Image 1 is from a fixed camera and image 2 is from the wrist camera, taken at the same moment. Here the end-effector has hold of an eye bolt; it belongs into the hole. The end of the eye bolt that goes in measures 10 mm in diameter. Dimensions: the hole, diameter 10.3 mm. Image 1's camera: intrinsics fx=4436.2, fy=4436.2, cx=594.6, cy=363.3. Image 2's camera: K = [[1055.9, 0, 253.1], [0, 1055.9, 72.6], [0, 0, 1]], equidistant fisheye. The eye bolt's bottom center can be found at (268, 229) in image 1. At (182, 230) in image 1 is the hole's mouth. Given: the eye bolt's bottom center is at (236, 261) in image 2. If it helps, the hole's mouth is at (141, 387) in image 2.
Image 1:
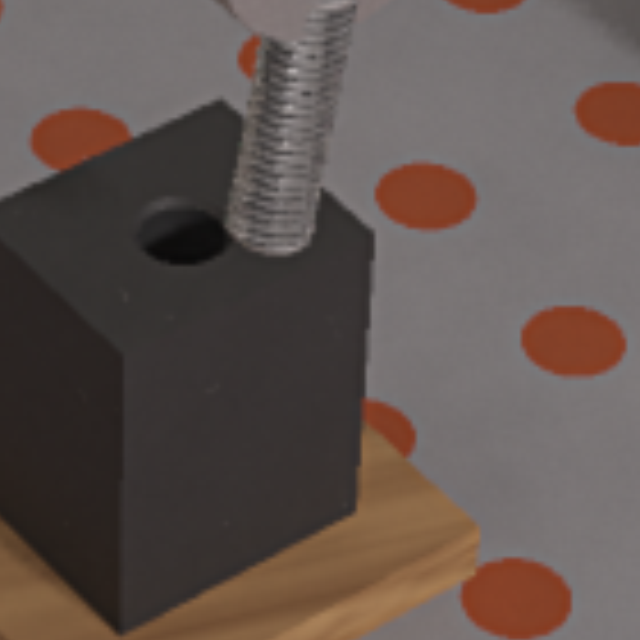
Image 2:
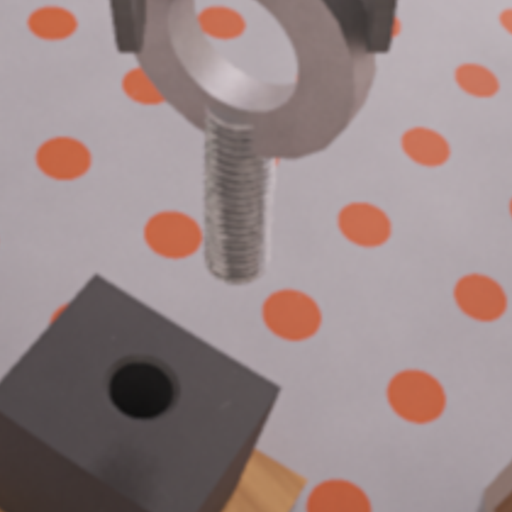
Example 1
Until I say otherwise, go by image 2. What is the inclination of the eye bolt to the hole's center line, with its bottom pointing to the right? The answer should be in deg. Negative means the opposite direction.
9

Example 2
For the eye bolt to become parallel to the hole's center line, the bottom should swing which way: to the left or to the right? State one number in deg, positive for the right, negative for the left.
-9

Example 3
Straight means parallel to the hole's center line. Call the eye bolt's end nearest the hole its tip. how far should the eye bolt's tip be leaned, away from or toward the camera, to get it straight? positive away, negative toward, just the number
+3°

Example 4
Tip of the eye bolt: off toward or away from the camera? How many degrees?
Toward, 3°

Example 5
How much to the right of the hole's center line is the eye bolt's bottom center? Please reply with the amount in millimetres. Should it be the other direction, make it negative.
9

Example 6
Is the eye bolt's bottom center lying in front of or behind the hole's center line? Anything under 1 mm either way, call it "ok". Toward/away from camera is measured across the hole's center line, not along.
Behind

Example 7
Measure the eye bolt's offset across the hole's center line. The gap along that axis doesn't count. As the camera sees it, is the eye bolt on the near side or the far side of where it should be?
the far side
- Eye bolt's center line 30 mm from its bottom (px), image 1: (311, 5)
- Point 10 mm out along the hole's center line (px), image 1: (184, 165)
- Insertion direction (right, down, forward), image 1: [-0.08, 0.73, 0.68]
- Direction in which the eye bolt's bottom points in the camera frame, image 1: [-0.20, 0.79, 0.59]
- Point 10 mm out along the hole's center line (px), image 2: (147, 357)
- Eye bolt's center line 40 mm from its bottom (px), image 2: (242, 63)
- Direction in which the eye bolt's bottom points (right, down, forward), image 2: [-0.03, 0.75, 0.66]
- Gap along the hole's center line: 16 mm
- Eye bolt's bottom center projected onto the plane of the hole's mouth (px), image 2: (220, 313)
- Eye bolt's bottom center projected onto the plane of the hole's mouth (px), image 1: (263, 332)

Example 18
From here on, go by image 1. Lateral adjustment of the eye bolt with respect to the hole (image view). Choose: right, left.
Left

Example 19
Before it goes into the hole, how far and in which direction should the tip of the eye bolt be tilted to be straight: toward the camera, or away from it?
6° away from the camera

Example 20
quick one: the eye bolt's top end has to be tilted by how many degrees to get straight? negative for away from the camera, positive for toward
+6°
